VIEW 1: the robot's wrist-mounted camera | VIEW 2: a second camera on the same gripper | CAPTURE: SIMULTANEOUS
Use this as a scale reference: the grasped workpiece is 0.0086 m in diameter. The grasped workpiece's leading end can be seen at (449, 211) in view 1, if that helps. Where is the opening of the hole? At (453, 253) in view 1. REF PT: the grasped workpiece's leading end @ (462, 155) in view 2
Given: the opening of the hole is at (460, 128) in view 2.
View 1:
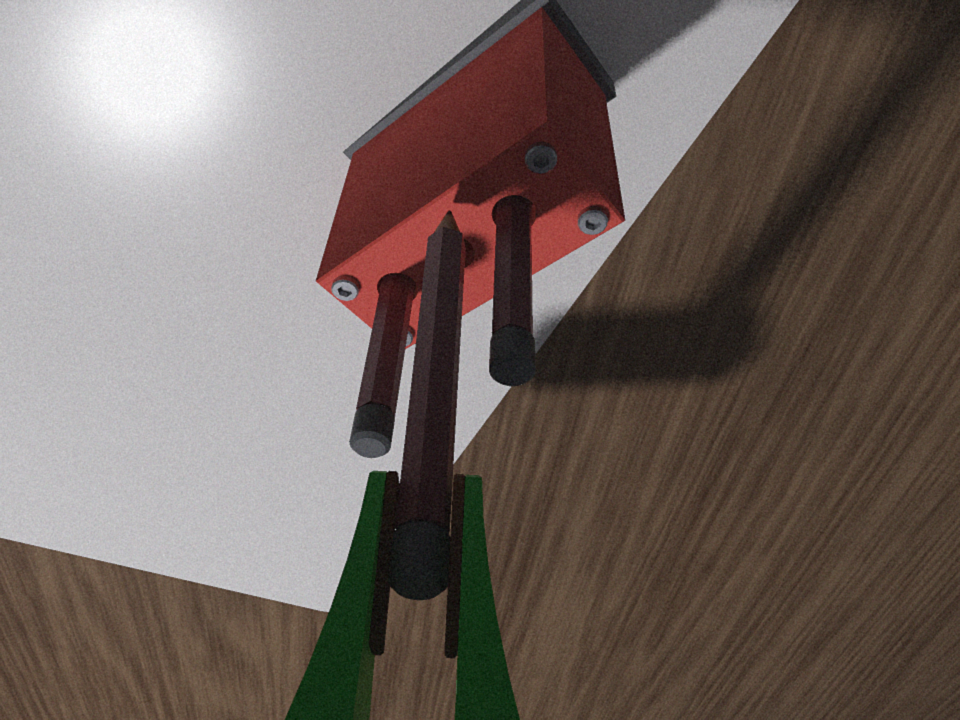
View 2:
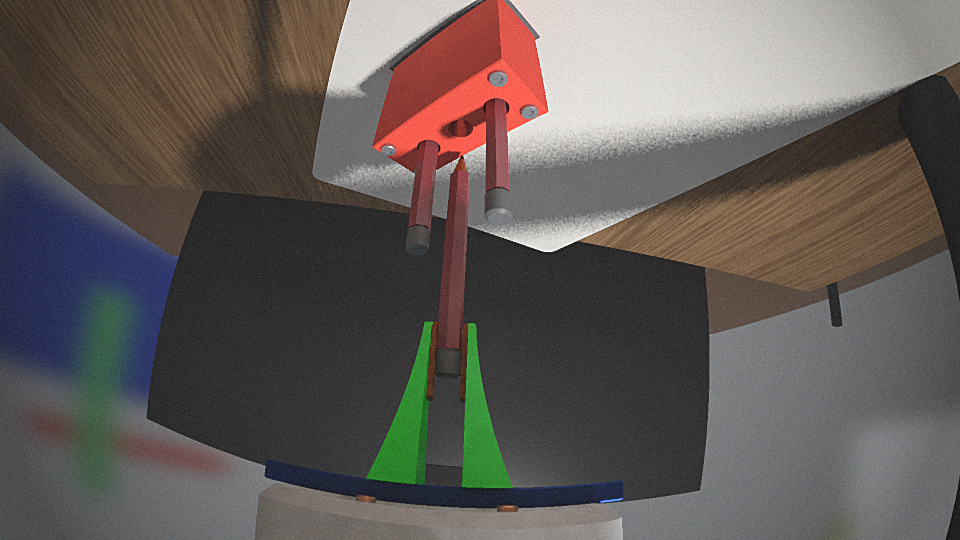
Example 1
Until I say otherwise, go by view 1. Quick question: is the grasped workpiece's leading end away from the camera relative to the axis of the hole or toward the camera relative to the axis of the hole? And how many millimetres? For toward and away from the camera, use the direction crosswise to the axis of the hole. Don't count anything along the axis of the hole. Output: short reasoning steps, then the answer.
View 1: leading end at (449, 211), hole at (453, 253)
View 2: leading end at (462, 155), hole at (460, 128)
Let g be the gap along the axis, d the offset away from view 1's camera, and s the offset to the right in view 1
s ≈ -1.9 mm
In view 1 it looks -9.1 mm out along the axis: 0.61 g + 0.8 d + 0.01 s = -9.1
In view 2 it looks 11.9 mm out along the axis: 0.69 g - 0.72 d - 0.02 s = 11.9
Solving: g = 3.0 mm, d = -13.6 mm
So: Toward, 13.6 mm

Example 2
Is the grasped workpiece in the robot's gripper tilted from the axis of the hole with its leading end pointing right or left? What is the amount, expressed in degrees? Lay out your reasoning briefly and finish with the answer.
Leading end at (449, 211)
50 mm back along its center line: (435, 372)
If it were straight, that would be at (431, 371)
The difference has a component of 4.8 px right
At about 5.59 px/mm, that's 4.8 / 5.59 = 0.9 mm
Its back end leans asin(0.9 / 50) = 1° that way, so its leading end points left
So: Left, 1 degree
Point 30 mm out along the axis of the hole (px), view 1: (444, 339)
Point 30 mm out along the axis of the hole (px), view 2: (456, 186)
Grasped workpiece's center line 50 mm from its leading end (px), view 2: (454, 259)
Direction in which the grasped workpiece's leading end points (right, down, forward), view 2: [0.04, -0.92, 0.40]
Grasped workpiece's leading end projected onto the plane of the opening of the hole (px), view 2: (462, 150)
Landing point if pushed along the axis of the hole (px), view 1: (450, 204)

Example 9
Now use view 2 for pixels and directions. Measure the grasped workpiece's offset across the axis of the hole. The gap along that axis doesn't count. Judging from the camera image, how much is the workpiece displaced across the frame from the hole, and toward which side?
1.4 mm toward the right

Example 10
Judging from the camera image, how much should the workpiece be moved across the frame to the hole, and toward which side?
1.4 mm toward the left

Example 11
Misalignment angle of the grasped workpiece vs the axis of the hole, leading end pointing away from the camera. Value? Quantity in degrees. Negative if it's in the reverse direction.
0
